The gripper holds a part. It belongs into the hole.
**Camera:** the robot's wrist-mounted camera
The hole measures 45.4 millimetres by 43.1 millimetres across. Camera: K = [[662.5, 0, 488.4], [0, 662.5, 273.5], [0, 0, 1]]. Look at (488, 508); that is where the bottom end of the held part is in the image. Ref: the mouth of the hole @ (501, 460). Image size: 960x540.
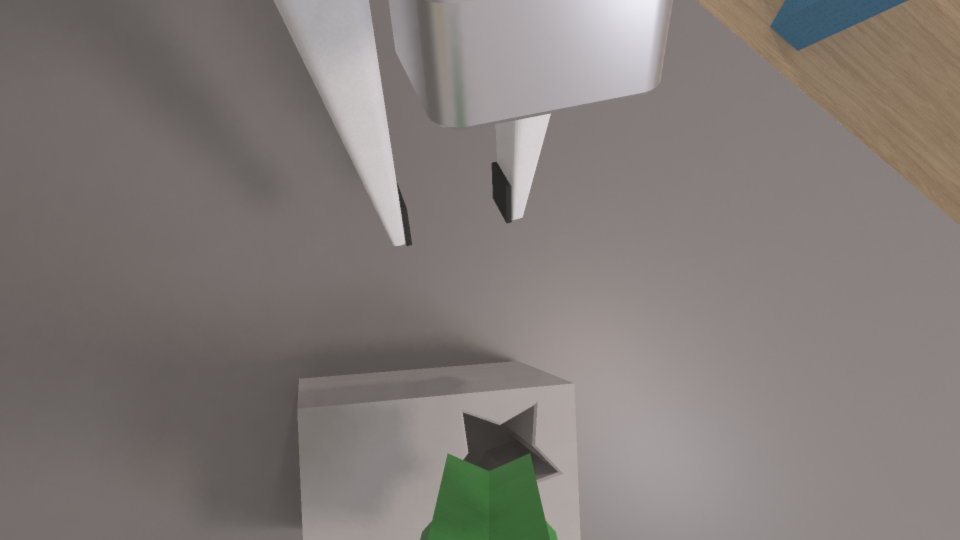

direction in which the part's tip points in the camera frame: [0.00, 0.00, 1.00]
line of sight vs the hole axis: 22.6 degrees
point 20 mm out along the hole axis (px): (518, 476)
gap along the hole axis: 44.1 mm
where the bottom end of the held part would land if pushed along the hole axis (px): (456, 467)
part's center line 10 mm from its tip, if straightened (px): (498, 520)
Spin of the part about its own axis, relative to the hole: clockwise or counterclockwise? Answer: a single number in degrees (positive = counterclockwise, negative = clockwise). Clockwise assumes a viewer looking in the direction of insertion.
-2.4
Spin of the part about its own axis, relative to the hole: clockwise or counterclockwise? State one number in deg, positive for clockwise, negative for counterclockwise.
+2.4
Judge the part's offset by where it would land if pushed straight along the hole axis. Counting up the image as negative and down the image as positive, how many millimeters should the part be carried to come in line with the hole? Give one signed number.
-1.4 mm
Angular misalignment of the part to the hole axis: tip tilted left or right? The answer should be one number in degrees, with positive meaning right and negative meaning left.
+15.5
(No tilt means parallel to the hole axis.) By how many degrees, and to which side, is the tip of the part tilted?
15.5° to the right
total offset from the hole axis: 17.3 mm
